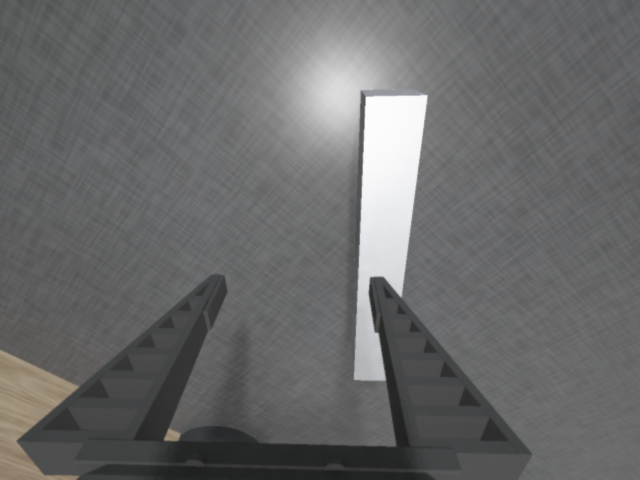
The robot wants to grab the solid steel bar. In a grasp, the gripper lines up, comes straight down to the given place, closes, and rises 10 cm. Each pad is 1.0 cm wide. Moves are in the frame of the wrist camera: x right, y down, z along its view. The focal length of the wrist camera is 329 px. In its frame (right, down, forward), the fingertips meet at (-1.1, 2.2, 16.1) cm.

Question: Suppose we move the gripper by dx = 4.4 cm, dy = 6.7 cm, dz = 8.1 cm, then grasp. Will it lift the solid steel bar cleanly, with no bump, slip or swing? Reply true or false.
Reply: false
